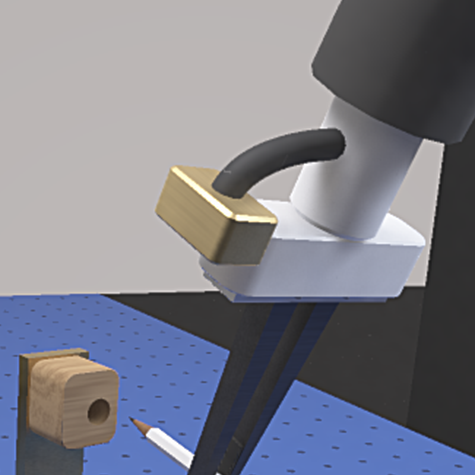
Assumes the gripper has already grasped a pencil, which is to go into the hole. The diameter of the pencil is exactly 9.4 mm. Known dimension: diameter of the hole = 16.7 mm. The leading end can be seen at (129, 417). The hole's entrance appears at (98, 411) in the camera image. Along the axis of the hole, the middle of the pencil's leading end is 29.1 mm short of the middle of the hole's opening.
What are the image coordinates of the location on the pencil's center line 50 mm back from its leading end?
(182, 457)

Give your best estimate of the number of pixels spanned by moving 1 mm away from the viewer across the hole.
1.3

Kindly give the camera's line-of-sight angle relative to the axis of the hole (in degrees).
40 degrees

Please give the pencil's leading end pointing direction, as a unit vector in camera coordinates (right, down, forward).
[-0.63, -0.43, 0.65]

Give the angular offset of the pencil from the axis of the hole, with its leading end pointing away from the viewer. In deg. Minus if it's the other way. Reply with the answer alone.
-5

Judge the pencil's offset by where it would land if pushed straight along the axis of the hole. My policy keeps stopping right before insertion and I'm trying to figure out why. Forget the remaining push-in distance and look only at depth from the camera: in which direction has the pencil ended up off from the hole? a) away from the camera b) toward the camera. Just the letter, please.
b

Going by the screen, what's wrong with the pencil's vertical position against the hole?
It's high

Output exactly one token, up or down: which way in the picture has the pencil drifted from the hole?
up
